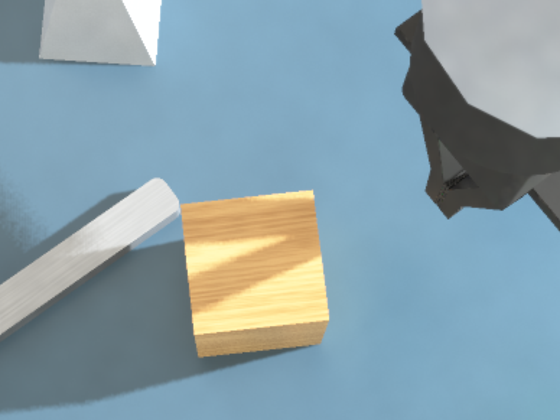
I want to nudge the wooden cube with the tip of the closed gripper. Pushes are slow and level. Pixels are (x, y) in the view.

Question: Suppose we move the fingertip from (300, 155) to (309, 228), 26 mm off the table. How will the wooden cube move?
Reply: It slides, and turns clockwise by about 25° (seen from above).
